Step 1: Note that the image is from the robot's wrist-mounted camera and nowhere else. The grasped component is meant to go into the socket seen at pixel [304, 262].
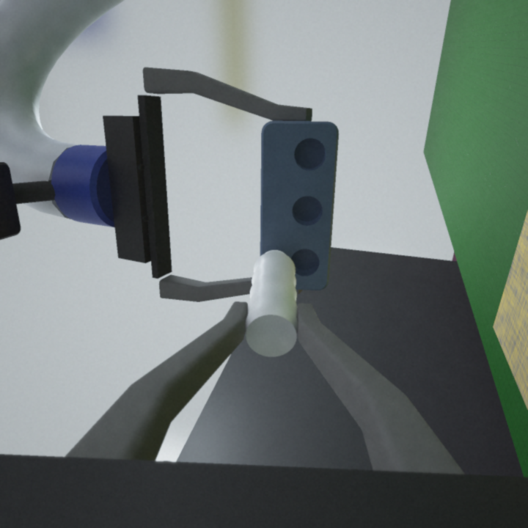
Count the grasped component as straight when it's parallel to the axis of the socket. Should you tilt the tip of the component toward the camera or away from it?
away
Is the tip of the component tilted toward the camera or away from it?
toward
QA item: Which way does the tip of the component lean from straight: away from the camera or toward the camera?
The tip leans 6° toward the camera.
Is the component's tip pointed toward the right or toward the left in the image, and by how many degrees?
Toward the left, 2°
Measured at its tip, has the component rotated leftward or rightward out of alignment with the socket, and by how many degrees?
Leftward, 2°
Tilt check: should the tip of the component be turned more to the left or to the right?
right
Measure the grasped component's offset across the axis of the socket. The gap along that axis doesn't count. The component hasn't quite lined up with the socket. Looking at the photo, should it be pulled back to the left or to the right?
It should be pulled back to the right.
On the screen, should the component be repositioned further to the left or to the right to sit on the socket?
It should be repositioned further to the right.
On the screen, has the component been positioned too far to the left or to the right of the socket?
It has been positioned too far to the left.
